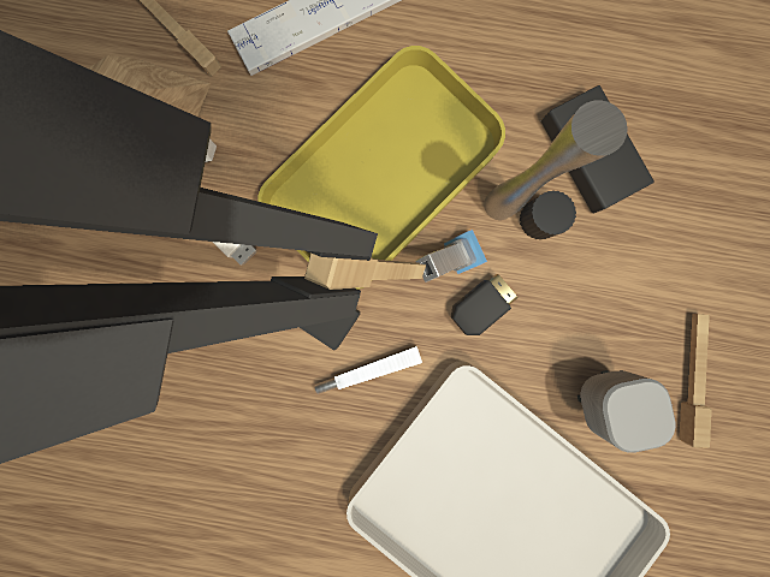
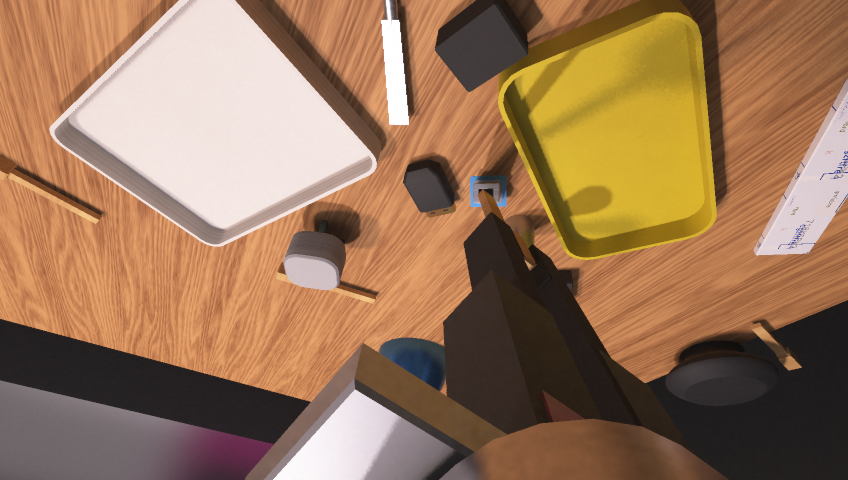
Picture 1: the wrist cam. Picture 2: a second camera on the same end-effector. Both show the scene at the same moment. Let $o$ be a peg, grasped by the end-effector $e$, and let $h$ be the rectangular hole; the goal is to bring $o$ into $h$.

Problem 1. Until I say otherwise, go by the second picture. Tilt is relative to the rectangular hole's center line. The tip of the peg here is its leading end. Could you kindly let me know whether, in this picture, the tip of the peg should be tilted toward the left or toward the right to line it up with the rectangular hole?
The tip should be tilted toward the right.
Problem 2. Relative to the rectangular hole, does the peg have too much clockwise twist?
Yes.
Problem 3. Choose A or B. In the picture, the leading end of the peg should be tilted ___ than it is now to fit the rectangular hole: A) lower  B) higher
A
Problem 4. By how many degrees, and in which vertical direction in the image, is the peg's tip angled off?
15° up
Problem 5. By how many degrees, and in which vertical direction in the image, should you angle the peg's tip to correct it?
15° down
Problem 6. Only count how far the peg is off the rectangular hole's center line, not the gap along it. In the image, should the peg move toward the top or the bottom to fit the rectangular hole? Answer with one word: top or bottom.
top
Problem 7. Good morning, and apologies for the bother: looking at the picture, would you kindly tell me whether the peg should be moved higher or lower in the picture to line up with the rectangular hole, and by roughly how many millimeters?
Higher, by 1.5 mm
